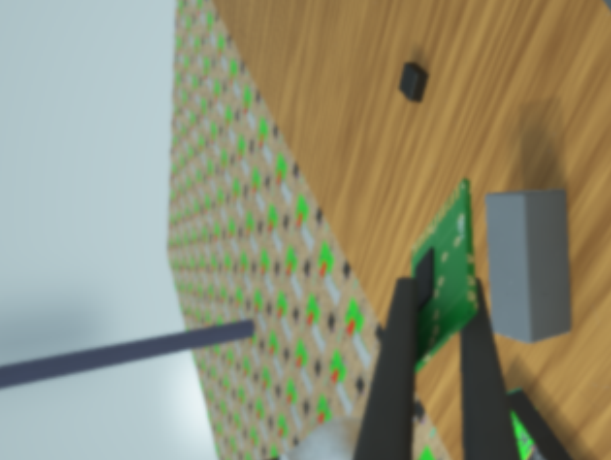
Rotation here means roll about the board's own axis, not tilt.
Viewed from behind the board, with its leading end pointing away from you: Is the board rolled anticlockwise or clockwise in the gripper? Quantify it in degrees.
Clockwise, 28°
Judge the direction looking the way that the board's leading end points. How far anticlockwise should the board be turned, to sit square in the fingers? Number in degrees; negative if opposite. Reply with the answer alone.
+28
